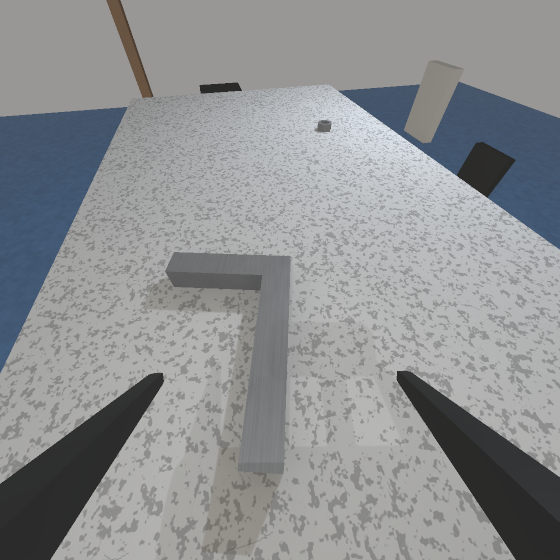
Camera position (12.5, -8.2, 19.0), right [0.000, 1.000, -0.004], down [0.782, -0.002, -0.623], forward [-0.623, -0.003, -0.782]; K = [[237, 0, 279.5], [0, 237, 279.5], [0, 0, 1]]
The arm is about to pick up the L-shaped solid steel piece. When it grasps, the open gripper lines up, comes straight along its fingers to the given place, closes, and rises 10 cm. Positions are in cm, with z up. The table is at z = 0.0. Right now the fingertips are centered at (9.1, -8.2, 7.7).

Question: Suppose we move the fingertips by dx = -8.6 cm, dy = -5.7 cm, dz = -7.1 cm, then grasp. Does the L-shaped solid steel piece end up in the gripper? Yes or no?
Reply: No

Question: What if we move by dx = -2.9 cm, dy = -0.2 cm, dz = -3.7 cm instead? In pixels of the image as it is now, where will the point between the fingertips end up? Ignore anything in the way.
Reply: (277, 348)

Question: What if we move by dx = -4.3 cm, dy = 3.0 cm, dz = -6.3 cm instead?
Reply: (318, 343)

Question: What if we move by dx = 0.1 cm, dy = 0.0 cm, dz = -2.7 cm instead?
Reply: (280, 393)

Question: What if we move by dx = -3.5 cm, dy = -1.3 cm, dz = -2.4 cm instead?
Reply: (259, 330)

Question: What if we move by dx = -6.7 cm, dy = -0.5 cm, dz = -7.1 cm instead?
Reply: (275, 321)

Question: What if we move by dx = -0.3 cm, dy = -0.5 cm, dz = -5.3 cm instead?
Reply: (272, 396)

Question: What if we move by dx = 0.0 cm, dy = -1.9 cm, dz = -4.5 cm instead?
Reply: (249, 398)

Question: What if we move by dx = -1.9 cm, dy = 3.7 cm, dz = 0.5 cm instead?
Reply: (355, 334)
